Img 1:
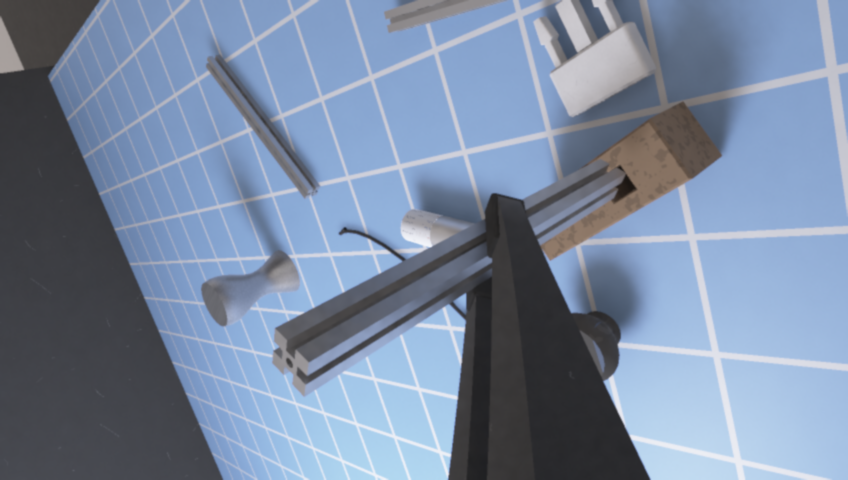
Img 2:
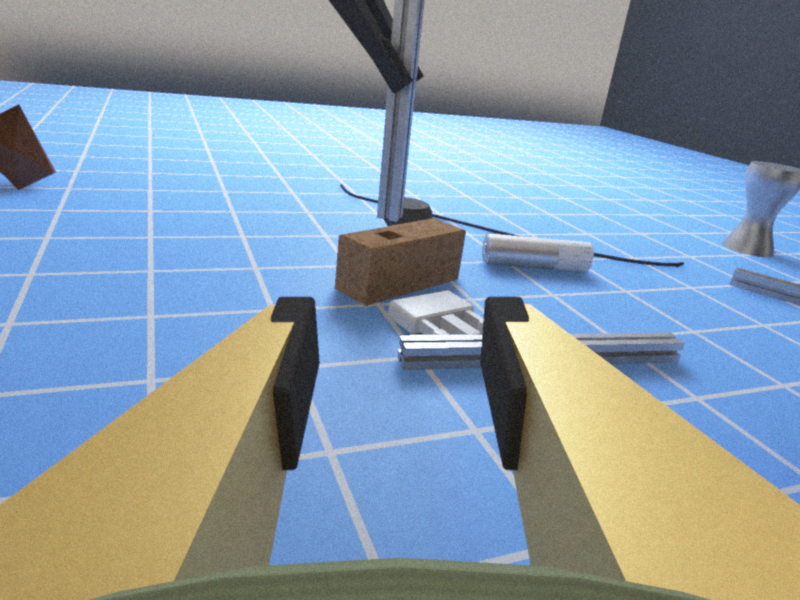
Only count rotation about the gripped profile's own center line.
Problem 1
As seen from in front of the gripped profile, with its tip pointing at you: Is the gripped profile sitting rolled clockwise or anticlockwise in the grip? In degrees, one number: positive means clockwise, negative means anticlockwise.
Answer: 0

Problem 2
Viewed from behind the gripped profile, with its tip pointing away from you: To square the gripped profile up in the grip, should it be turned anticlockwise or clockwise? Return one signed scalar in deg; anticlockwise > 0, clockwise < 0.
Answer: 0

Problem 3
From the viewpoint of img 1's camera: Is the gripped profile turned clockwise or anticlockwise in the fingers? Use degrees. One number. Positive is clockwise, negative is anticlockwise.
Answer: 0
